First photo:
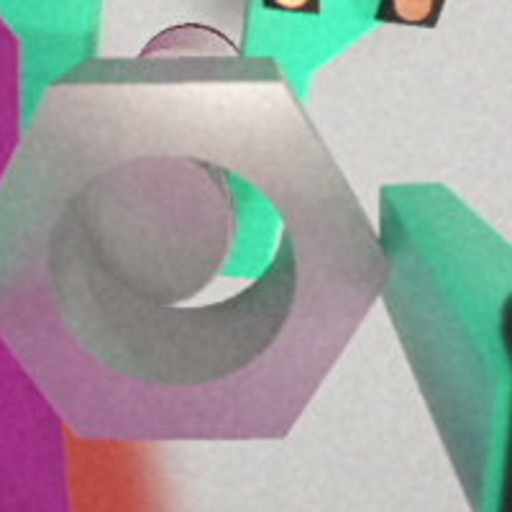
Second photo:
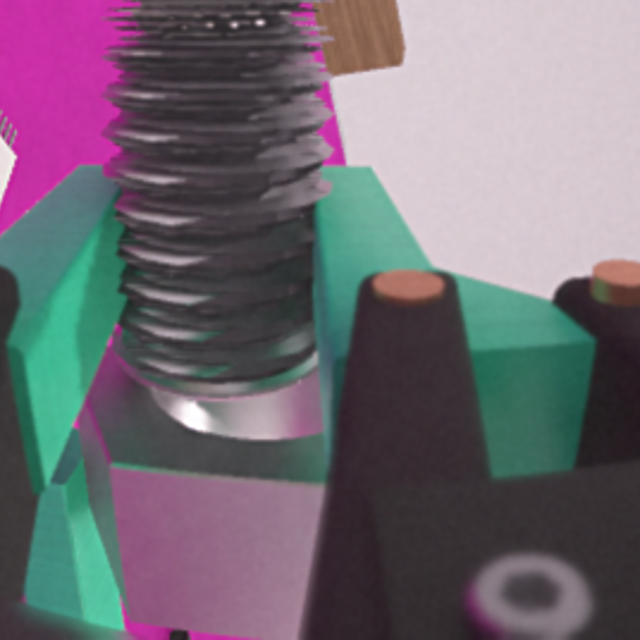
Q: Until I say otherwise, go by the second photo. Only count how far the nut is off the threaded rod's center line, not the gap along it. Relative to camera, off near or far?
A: Near

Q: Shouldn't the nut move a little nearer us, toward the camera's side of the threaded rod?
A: No

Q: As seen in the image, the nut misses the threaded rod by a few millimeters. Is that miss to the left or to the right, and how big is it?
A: To the right, 4.8 mm

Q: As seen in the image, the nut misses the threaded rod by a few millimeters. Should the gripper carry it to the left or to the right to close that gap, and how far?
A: To the left, 4.8 mm
